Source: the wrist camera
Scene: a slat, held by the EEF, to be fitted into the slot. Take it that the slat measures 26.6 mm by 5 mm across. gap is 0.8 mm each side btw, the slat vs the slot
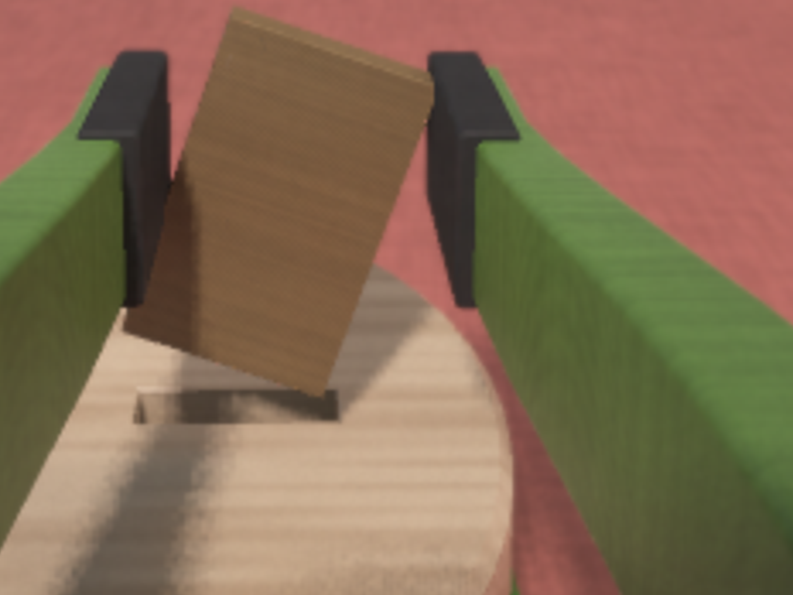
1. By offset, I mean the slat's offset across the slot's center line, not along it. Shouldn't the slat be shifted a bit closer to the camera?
No

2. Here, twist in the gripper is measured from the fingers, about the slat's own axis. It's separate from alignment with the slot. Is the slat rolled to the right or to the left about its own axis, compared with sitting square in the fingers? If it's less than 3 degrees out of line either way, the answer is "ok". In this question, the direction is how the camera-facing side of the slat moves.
ok

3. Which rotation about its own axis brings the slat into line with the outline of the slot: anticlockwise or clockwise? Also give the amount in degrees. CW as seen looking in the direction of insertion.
anticlockwise, 1 degree

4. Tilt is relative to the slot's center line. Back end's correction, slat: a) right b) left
b

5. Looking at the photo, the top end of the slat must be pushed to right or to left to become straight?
left
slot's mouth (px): [236, 405]
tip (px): [222, 353]
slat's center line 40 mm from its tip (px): [326, 67]
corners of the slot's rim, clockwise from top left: [138, 389], [336, 388], [339, 421], [132, 423]
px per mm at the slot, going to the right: 7.2
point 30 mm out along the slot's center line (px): [234, 203]
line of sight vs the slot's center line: 52 degrees
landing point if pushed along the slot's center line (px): [224, 459]
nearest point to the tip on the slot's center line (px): [235, 305]
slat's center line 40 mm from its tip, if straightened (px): [218, 52]
